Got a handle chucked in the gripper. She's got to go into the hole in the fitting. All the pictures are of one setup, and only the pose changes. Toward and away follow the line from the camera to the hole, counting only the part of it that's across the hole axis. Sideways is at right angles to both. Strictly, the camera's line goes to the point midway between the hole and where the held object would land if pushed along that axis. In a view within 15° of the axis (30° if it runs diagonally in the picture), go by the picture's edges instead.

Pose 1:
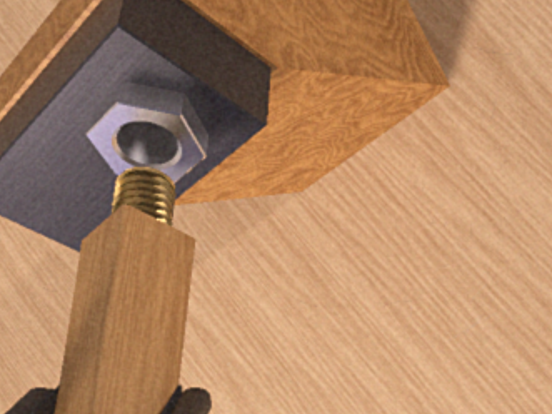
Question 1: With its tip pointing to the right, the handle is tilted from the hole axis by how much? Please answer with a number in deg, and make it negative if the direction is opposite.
-2
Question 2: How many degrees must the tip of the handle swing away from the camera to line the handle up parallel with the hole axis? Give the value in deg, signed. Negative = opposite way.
0
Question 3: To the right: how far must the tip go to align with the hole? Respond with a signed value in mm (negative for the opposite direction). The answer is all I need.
-1.8
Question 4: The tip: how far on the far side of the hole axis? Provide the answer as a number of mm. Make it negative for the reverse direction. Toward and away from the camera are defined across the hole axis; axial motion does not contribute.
4.7
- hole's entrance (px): (146, 146)
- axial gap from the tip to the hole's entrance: 9.5 mm

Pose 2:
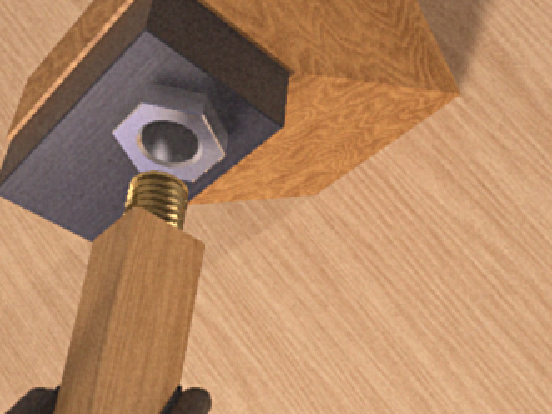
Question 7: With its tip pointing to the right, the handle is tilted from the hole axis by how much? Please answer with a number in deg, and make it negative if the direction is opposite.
0
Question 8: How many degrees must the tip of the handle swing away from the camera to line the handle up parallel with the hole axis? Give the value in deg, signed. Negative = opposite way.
0
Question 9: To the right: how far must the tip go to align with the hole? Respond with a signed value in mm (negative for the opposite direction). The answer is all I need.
0.0
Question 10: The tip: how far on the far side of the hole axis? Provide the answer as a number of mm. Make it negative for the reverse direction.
0.0
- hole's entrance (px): (169, 144)
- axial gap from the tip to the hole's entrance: 17.2 mm

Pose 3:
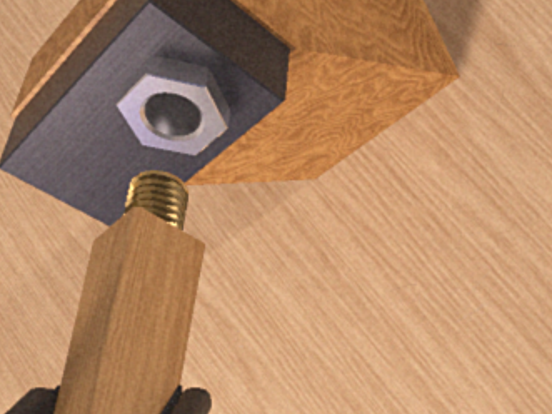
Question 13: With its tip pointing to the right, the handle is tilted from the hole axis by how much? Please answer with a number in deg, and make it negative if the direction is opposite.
0
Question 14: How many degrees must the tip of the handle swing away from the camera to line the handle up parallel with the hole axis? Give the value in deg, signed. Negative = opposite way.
0
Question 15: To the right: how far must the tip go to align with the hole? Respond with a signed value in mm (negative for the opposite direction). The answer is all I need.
-0.7
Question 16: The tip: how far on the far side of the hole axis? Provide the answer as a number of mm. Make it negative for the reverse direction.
1.7
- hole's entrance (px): (172, 117)
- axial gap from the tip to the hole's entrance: 26.5 mm
